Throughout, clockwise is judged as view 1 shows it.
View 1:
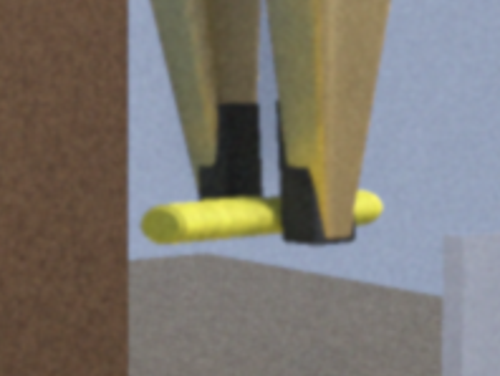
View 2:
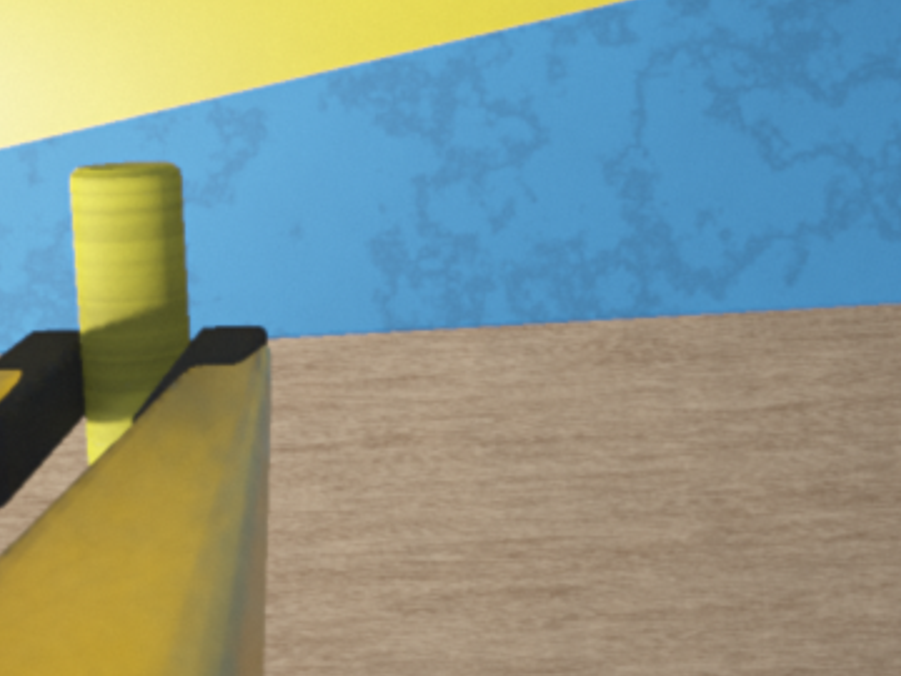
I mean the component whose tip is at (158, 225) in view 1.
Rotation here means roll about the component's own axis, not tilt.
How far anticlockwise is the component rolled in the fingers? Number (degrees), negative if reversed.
+6
